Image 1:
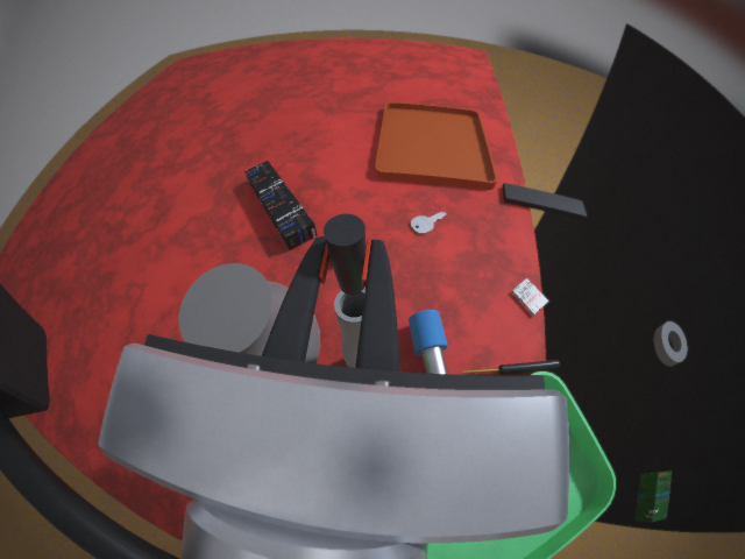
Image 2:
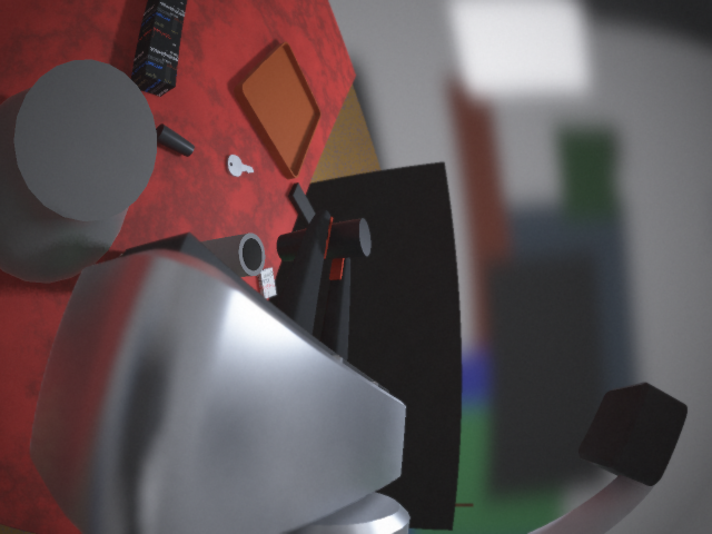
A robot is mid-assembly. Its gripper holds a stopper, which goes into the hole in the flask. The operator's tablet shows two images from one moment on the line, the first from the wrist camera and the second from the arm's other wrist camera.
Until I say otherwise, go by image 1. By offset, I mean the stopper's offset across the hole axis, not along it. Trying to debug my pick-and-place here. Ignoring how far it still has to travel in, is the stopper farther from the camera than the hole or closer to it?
Farther
